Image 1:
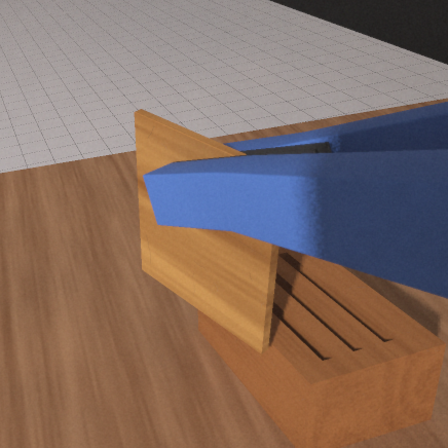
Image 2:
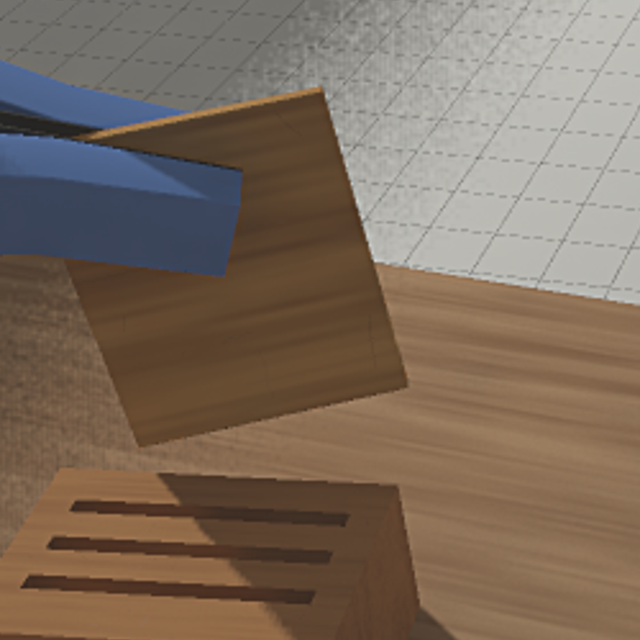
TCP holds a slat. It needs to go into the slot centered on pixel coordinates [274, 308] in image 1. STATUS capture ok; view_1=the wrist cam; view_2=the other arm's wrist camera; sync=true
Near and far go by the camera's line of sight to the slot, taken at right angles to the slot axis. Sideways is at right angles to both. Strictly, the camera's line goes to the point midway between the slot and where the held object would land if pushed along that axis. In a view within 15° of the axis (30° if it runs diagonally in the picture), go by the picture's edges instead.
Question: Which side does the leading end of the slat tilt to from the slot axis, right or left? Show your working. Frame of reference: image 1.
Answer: Leading end at [199, 306]
50 mm back along its center line: [201, 161]
If it were straight, that would be at [195, 151]
The difference has a component of 7.6 px right
At about 4.16 px/mm, that's 7.6 / 4.16 = 1.8 mm
Its rear end leans asin(1.8 / 50) = 2° that way, so its leading end points left
Final answer: Left
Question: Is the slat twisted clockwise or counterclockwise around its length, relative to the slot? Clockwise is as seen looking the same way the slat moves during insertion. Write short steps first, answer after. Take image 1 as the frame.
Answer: Across its leading end, its midline runs from [145, 268] to [264, 352]
Matched to the slot, that would run from [164, 260] to [242, 363]
So it's rolled about 18° counterclockwise
Final answer: Counterclockwise
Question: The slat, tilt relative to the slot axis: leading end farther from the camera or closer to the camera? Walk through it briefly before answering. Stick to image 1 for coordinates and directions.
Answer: If it were straight, the slat would be seen about 52° from end-on
It's seen about 46° from end-on
Its rear end leans 52 - 46 = 6° closer to the camera, so its leading end points farther from the camera
Final answer: Farther
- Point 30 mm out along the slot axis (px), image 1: [278, 220]
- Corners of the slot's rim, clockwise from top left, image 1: [227, 268], [236, 266], [333, 357], [322, 360]
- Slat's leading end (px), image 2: [275, 414]
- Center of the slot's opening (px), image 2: [209, 512]
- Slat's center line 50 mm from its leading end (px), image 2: [186, 157]
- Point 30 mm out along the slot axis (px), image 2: [169, 364]
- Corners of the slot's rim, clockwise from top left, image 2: [76, 499], [350, 513], [344, 526], [68, 511]
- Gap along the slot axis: 4.1 mm
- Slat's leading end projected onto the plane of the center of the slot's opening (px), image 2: [279, 433]
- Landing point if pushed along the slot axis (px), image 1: [199, 317]
